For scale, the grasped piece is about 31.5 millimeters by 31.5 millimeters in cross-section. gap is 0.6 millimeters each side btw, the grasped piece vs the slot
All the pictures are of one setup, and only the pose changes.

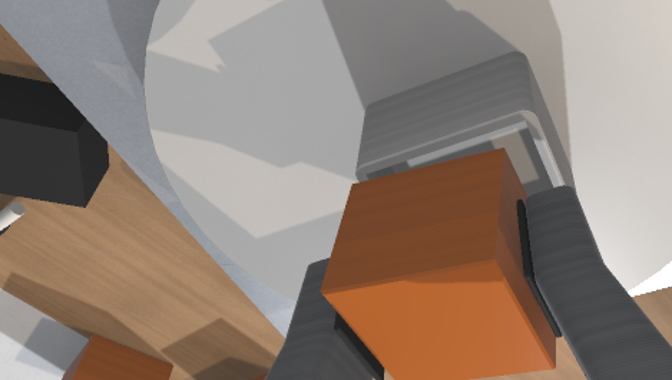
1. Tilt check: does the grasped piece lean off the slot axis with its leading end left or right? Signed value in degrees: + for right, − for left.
7
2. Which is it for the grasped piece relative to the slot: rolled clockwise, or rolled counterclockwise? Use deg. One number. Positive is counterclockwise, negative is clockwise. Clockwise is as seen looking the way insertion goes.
0
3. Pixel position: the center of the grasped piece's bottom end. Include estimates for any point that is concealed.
x=457, y=219
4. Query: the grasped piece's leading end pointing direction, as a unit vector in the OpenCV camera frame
[0.11, -0.70, 0.71]

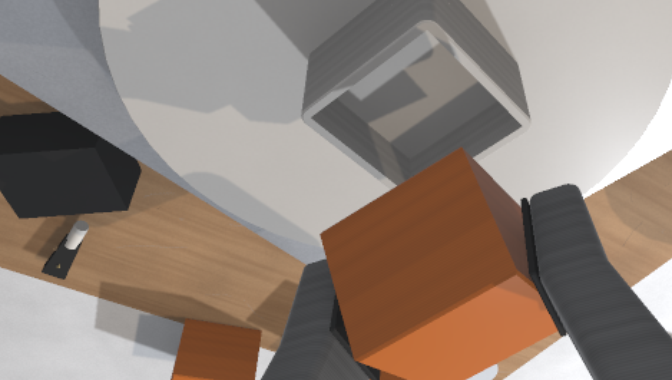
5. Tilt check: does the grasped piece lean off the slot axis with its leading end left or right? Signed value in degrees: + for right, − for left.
-15
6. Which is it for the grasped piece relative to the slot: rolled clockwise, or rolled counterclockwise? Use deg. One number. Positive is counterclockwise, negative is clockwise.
-9
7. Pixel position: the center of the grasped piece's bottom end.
x=428, y=220
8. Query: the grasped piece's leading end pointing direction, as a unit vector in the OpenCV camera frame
[-0.32, -0.77, 0.55]

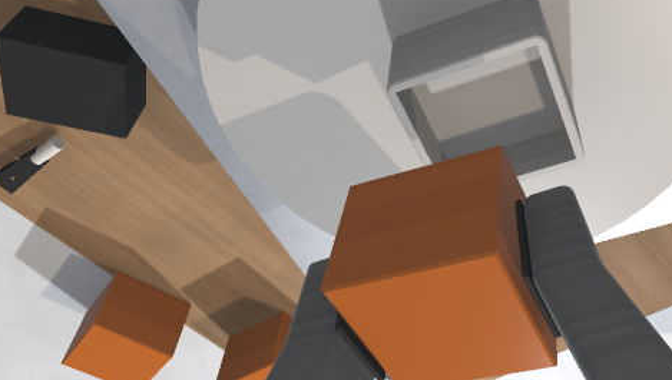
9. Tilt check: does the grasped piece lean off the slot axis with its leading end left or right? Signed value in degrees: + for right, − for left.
5
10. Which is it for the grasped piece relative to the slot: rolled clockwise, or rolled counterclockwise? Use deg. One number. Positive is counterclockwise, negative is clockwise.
2
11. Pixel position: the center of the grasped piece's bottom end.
x=455, y=221
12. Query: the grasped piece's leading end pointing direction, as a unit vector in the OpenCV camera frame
[0.09, -0.67, 0.74]

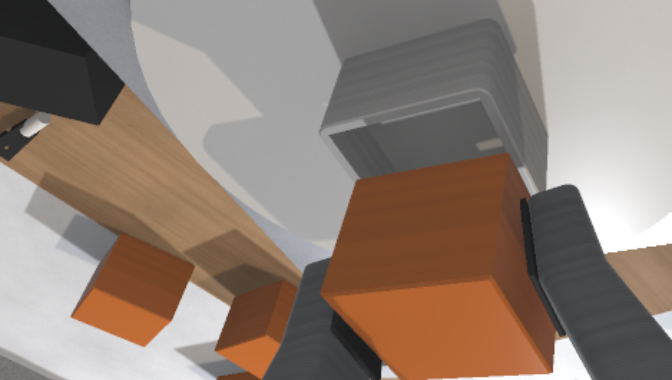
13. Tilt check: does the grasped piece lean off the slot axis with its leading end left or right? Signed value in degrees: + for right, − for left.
2
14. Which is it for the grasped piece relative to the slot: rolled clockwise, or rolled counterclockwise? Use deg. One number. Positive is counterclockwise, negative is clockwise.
0
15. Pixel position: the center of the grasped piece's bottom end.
x=462, y=216
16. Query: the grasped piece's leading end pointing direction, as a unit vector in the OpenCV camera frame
[0.16, -0.75, 0.64]

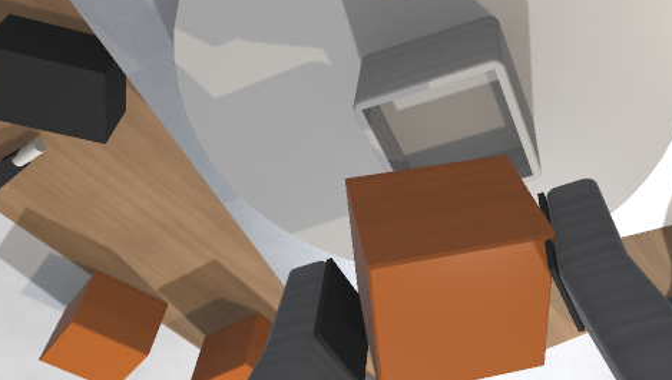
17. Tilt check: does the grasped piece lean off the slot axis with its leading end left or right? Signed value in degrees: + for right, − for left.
-14
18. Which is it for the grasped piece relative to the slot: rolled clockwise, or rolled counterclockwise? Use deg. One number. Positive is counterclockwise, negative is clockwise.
-20
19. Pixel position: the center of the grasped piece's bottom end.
x=429, y=230
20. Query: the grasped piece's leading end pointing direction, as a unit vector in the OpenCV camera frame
[-0.25, -0.54, 0.81]

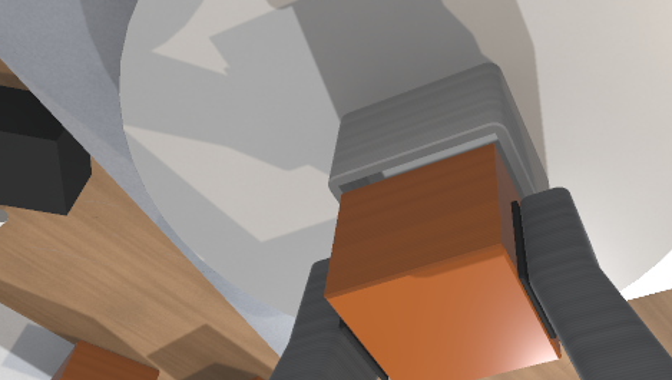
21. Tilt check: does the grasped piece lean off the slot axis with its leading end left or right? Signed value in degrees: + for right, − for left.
0
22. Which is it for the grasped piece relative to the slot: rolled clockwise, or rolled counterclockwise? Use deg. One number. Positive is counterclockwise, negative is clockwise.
0
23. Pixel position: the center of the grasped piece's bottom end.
x=448, y=223
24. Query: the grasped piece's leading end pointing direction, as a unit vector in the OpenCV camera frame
[0.00, -0.65, 0.76]

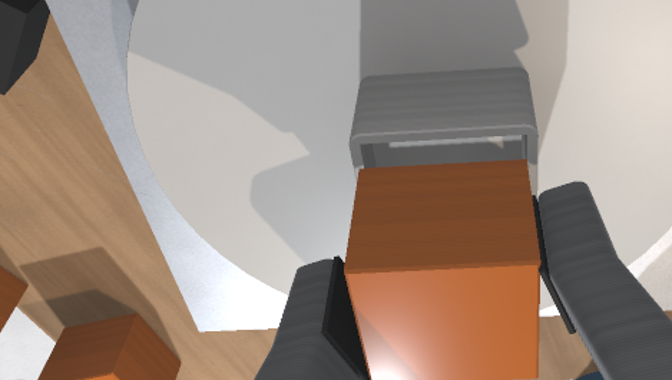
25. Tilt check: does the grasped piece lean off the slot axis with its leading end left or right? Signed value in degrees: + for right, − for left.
0
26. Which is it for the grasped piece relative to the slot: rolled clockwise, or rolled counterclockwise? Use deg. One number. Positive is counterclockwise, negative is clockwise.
0
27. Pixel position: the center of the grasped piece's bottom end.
x=448, y=223
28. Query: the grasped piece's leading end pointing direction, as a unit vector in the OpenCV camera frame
[0.00, -0.65, 0.76]

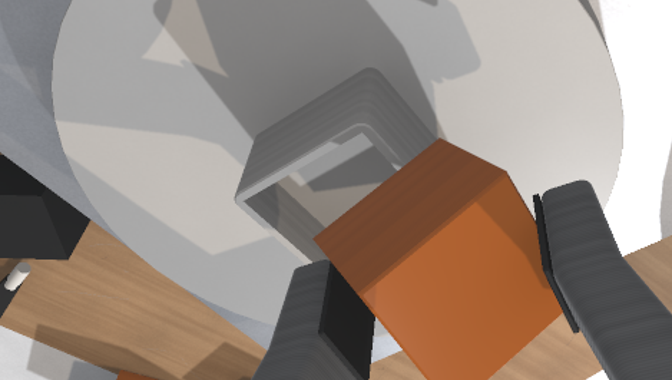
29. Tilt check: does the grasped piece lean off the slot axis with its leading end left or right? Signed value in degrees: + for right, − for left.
-23
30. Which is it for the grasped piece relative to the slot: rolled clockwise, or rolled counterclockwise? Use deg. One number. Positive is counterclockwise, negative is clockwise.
-7
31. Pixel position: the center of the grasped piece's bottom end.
x=417, y=243
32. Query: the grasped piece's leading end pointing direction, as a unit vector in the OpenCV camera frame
[-0.43, -0.28, 0.86]
